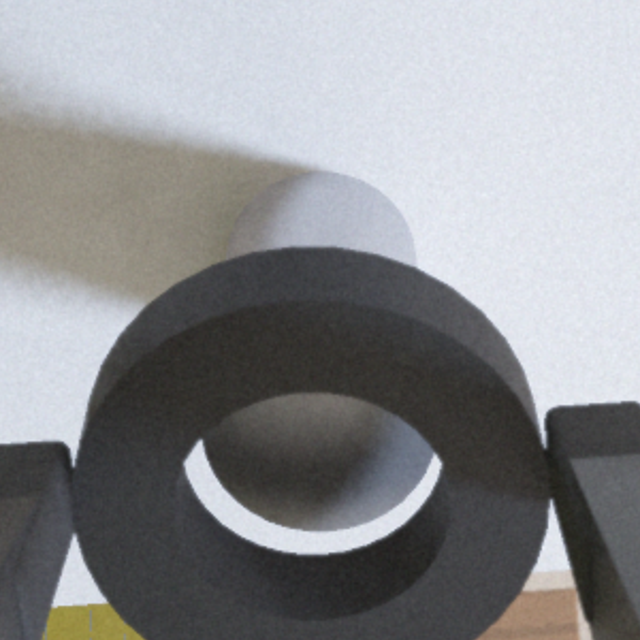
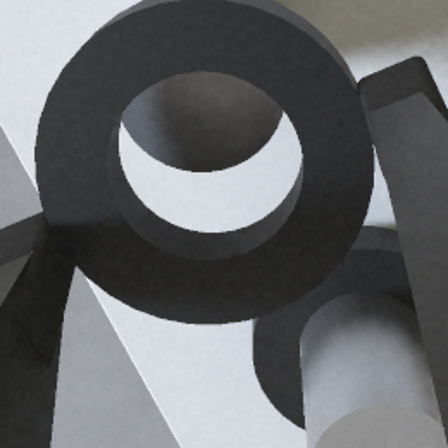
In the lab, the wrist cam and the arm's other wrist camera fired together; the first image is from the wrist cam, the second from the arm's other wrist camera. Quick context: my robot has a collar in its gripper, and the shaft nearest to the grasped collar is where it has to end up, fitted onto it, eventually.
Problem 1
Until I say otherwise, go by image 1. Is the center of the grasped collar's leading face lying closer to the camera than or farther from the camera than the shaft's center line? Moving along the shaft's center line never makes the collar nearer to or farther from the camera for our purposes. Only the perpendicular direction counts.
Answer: closer
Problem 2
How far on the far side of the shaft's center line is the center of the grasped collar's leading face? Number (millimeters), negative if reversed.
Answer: -4
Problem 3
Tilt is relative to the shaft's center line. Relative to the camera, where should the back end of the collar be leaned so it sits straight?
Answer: Toward the camera
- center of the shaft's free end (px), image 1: (320, 428)
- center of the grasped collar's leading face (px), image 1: (313, 448)
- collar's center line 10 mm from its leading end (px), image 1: (313, 507)
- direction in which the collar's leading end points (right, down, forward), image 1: [-0.07, -0.52, 0.85]
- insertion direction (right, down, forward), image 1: [-0.06, -0.43, 0.90]
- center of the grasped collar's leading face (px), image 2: (211, 145)
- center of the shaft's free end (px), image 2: (200, 93)
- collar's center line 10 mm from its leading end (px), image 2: (205, 166)
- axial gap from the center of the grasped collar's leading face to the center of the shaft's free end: 12 mm
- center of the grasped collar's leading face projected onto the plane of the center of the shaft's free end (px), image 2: (213, 115)
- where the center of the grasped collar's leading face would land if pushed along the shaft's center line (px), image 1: (314, 395)
